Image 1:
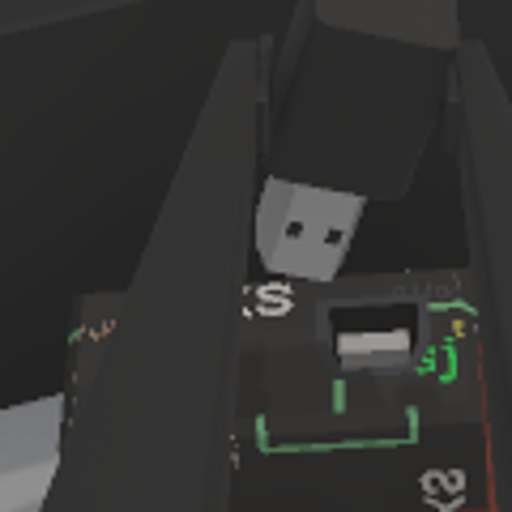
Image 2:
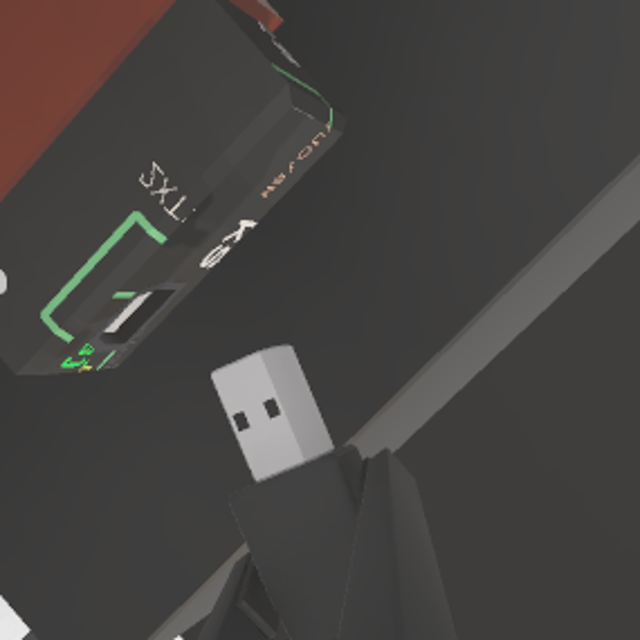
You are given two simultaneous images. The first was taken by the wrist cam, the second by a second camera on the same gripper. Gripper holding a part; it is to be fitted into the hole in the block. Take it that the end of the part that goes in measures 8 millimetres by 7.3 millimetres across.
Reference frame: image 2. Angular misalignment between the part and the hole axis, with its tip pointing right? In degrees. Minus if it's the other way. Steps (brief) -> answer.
Tip at (246, 359)
20 mm back along its center line: (321, 539)
If it were straight, that would be at (374, 507)
The difference has a component of 60.9 px left
At about 9.73 px/mm, that's 60.9 / 9.73 = 6.3 mm
Its back end leans asin(6.3 / 20) = 18° that way, so its tip points right
=> 18
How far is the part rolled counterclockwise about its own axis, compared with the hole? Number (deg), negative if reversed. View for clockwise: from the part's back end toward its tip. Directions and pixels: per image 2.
-1
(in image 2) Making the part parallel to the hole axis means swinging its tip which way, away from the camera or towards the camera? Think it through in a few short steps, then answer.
If it were straight, the part would be seen about 78° from end-on
It's seen about 85° from end-on
Its back end leans 85 - 78 = 7° away from the camera, so its tip points towards the camera
=> away
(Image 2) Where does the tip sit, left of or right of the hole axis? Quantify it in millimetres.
right, 5.8 mm
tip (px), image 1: (298, 249)
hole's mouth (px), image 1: (373, 336)
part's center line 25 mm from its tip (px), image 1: (373, 38)
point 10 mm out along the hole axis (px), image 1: (365, 260)
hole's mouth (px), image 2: (134, 317)
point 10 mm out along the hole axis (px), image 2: (197, 389)
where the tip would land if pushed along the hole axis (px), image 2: (174, 277)
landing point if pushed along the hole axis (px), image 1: (310, 334)
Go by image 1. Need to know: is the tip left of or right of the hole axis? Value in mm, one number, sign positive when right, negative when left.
-5.8
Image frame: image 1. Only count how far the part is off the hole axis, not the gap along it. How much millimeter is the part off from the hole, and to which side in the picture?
5.8 mm to the left
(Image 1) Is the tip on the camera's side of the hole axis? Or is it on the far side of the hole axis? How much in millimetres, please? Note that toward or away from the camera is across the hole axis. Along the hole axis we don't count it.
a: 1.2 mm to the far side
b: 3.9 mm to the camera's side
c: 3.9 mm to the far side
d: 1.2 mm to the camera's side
a
